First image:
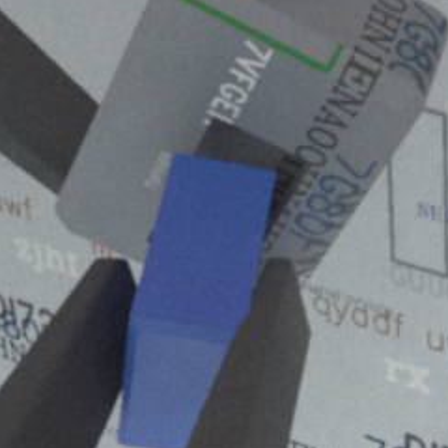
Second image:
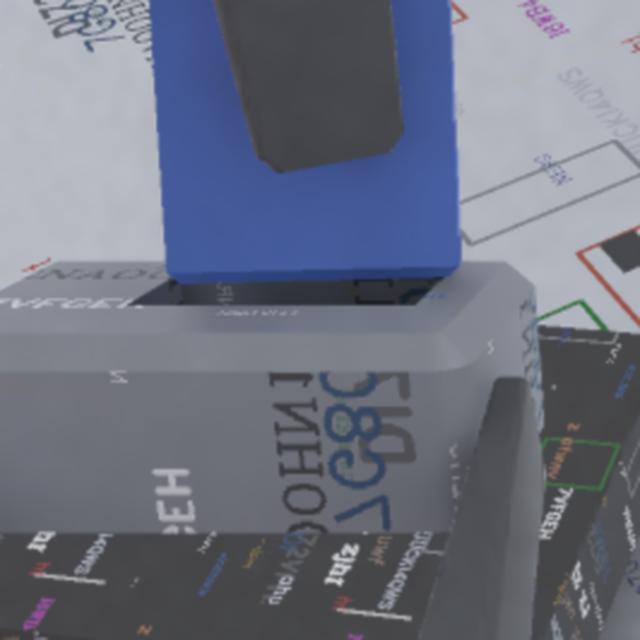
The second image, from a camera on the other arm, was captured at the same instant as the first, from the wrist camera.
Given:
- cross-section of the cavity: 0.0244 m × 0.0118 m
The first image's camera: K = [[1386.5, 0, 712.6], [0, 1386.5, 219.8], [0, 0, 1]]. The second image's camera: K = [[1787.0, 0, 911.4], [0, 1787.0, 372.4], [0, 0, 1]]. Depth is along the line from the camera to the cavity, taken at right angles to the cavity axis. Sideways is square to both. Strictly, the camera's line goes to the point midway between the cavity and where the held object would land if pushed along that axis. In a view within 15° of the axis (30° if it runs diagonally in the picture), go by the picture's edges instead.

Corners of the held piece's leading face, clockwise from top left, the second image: [181, 283], [198, 275], [451, 268], [449, 276]
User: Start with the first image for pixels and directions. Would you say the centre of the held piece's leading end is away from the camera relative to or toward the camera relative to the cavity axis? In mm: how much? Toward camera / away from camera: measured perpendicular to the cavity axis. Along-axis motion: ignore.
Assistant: 2.7 mm away
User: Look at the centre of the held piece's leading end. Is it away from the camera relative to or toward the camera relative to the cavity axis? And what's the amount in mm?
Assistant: 2.7 mm away
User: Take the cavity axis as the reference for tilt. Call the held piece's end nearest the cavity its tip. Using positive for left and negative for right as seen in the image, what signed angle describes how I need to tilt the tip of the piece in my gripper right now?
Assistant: -9°
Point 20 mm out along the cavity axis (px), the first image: [166, 331]
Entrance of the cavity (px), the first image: [226, 203]
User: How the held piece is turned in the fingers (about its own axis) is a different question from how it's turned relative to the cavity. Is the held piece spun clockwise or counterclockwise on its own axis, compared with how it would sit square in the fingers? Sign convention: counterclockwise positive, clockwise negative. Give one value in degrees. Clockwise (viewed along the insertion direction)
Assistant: -21
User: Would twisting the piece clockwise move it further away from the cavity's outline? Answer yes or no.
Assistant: No
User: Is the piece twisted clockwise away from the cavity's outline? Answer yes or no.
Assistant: No
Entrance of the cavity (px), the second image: [292, 288]
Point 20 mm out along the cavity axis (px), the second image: [268, 57]
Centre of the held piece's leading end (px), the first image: [216, 223]
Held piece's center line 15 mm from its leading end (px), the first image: [192, 325]
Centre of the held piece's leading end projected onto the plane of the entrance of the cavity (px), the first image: [219, 217]
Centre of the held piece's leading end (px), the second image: [322, 276]
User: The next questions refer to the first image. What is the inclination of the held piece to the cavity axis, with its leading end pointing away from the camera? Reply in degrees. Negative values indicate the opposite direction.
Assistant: 0
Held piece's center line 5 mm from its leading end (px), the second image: [319, 218]
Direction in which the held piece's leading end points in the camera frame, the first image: [-0.07, -0.74, 0.66]
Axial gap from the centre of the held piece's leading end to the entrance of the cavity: 1.1 mm
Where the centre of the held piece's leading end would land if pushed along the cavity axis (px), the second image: [323, 288]
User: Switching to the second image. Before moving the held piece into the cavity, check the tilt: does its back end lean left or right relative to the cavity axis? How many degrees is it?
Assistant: 3° right
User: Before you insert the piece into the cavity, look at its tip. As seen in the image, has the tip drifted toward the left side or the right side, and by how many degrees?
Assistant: The left side, 3 degrees
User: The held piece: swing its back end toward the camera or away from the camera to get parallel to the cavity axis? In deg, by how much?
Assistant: 9° toward
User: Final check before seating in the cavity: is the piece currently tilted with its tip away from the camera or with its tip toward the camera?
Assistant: It is tilted with its tip 9° toward the camera.
